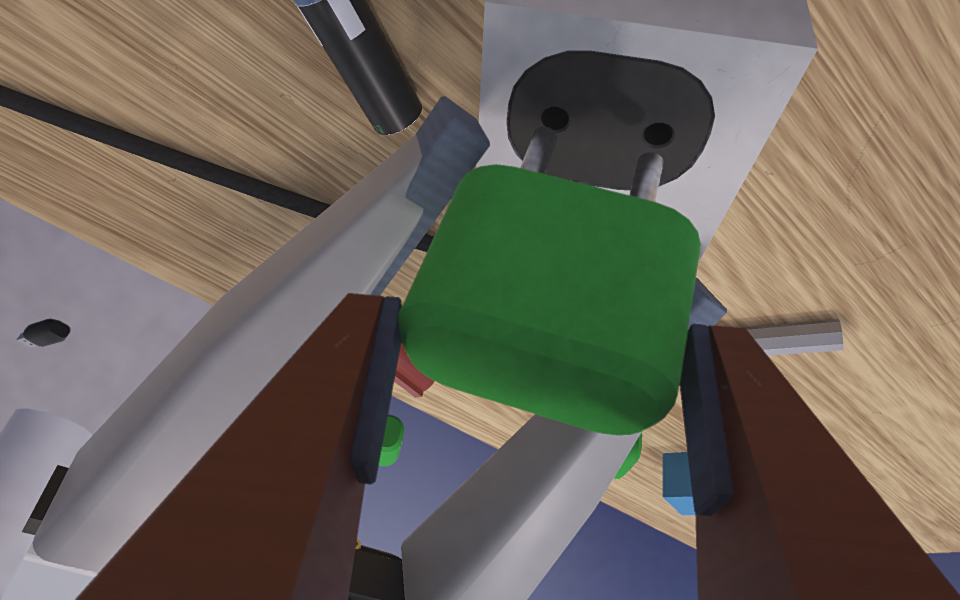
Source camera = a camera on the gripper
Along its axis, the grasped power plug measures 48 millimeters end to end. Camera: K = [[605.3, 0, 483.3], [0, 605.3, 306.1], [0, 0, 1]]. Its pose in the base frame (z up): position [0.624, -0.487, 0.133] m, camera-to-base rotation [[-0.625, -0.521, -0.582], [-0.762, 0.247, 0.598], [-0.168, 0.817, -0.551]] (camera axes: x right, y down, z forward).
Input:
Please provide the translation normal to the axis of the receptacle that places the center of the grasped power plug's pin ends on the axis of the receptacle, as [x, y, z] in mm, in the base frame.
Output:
[-1.0, -0.7, 0.0]
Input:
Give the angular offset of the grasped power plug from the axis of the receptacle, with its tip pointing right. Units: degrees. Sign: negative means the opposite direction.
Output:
8
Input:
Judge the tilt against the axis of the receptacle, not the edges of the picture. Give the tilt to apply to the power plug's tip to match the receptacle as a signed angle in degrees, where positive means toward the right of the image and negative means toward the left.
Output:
-8°
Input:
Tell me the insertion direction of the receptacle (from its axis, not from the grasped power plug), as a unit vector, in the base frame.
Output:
[0.00, 0.00, -1.00]
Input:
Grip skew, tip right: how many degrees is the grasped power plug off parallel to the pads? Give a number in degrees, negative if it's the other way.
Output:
13
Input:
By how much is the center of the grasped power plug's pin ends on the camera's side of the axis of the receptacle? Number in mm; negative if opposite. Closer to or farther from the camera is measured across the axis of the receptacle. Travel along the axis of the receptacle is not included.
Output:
0.5
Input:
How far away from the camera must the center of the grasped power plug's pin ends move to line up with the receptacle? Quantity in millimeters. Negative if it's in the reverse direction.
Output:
0.5
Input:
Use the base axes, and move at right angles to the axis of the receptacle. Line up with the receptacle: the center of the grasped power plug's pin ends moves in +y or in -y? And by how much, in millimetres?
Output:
0.7 mm -y
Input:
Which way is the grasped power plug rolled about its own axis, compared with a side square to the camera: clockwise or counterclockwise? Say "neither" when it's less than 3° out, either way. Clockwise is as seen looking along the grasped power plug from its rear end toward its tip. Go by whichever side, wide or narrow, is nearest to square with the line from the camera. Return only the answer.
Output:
neither
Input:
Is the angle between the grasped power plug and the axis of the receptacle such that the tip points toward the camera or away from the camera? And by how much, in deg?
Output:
0°
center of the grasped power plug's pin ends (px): [598, 147]
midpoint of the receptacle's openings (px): [606, 127]
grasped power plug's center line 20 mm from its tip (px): [572, 230]
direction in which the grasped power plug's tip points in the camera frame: [0.30, -0.80, 0.52]
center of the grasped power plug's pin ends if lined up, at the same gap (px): [604, 149]
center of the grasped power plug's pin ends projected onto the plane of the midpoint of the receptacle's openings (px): [600, 125]
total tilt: 8°
